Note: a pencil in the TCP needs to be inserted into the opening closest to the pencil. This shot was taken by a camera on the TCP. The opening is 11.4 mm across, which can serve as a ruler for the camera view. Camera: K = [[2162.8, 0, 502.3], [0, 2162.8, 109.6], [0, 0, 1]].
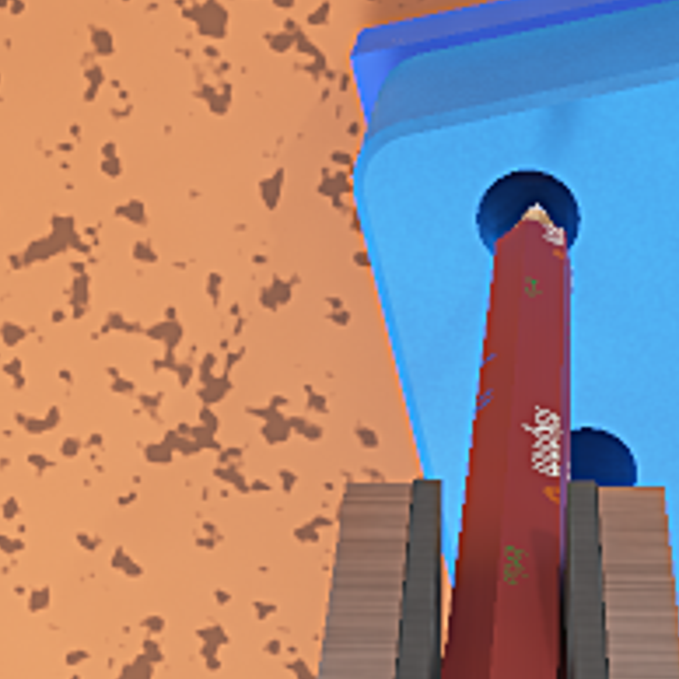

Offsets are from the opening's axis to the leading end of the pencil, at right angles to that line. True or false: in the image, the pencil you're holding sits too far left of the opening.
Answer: False
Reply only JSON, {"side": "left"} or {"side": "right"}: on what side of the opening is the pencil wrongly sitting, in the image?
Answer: {"side": "right"}
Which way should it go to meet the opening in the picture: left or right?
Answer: Left
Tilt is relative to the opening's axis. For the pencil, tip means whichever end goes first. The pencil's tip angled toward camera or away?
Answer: away
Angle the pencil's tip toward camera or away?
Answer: toward
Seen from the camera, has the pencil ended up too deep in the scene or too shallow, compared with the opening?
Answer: Too shallow
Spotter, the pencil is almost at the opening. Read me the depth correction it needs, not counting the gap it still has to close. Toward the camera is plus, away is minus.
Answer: -2.4 mm
